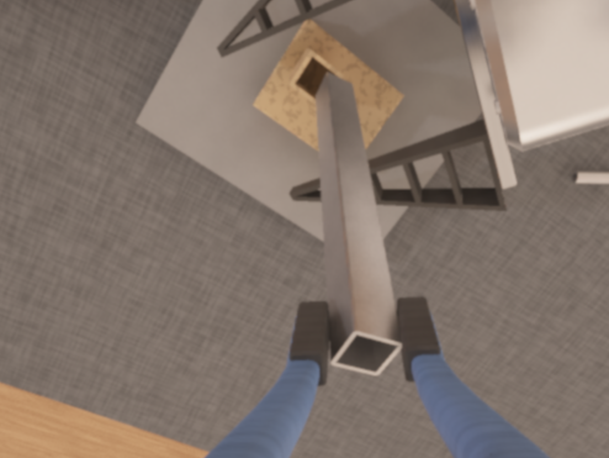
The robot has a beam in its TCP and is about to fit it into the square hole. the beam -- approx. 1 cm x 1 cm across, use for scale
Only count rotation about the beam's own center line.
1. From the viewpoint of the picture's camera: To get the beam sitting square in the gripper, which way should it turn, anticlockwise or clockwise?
anticlockwise
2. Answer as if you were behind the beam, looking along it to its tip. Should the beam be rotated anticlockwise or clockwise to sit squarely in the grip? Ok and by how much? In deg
anticlockwise, 29.5°
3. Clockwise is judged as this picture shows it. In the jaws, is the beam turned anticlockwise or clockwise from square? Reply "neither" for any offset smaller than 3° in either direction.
clockwise
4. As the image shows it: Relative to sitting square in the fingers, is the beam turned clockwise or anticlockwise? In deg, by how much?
clockwise, 29.5°
